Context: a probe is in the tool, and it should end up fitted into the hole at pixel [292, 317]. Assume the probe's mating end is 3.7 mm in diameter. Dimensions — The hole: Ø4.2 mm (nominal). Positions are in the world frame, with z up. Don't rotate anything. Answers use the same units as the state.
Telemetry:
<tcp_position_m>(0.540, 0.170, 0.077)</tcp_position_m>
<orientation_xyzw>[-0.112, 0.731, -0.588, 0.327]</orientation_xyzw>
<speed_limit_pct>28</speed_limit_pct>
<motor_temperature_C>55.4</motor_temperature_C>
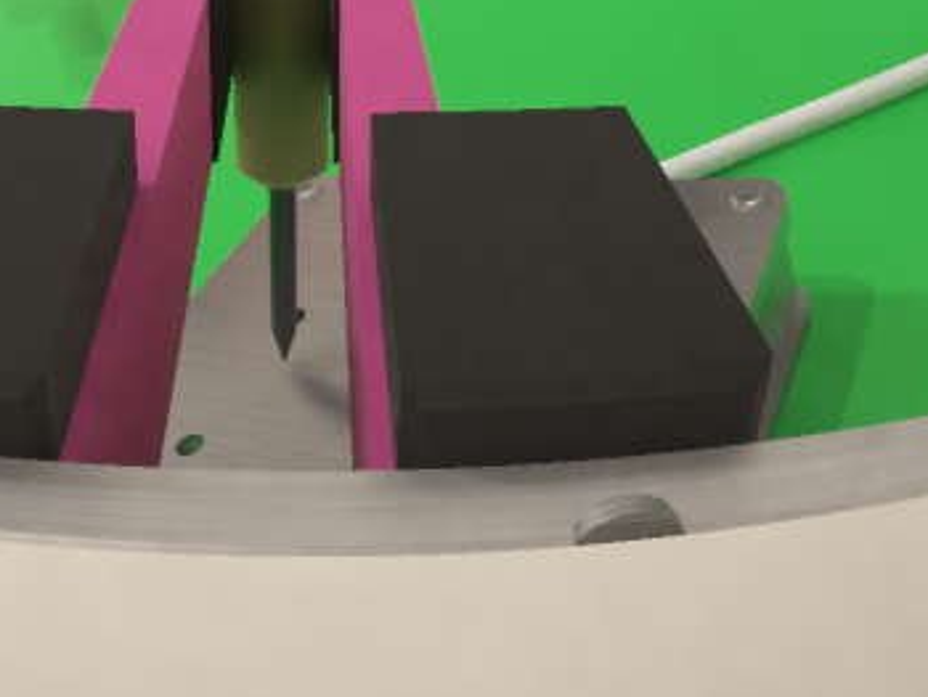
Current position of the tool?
(0.540, 0.170, 0.077)

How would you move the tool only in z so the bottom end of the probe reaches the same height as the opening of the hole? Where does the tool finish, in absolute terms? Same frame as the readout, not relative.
(0.540, 0.170, 0.076)
